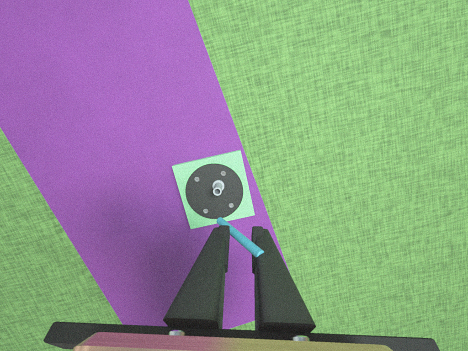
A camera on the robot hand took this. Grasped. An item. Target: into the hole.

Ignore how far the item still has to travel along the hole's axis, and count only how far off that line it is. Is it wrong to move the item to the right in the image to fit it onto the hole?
Yes

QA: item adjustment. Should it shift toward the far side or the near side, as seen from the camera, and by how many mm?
Far side, 8.2 mm

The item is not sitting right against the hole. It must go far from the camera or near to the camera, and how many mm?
Far from the camera, by 8.2 mm.

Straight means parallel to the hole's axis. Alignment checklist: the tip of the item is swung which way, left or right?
left
